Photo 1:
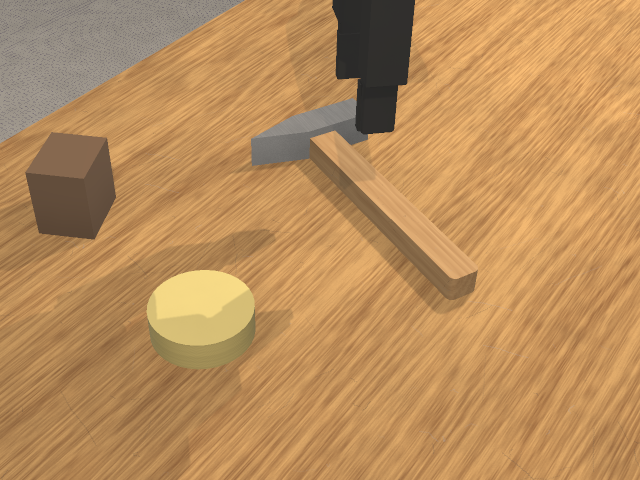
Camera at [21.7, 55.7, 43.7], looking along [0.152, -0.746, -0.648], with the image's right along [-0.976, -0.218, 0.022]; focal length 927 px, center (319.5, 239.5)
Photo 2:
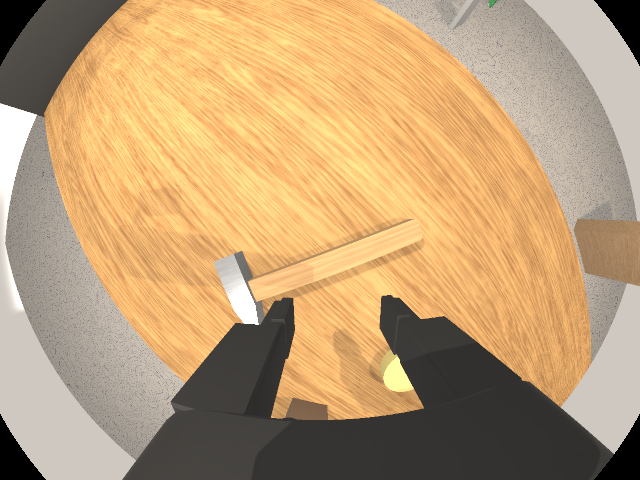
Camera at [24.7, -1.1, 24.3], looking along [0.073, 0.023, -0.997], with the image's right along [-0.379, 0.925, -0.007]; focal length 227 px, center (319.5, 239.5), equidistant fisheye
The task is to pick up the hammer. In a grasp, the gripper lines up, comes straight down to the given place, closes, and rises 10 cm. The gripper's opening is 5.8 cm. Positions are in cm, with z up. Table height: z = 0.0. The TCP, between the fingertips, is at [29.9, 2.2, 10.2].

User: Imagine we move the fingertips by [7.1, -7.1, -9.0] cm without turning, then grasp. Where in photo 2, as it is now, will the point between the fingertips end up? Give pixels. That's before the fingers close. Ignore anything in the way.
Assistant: [248, 312]

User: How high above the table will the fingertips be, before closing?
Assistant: 1.3 cm

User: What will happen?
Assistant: It's held firmly, and lifts cleanly.

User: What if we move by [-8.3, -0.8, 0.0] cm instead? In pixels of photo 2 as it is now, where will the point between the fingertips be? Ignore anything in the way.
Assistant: [376, 193]

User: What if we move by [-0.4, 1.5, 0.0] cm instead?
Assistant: [360, 317]
